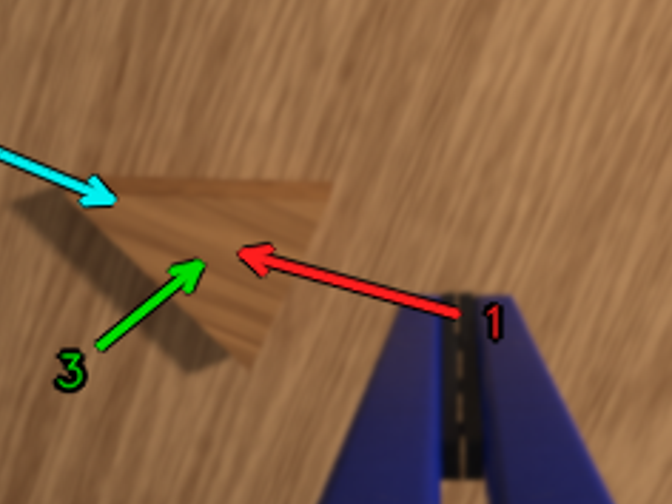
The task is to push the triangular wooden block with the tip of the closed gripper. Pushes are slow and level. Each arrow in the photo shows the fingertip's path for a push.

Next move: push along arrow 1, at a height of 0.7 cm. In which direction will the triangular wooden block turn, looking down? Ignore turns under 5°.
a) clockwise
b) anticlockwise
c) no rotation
c

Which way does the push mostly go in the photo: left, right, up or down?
left

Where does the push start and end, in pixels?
From [456, 313] to [244, 254]
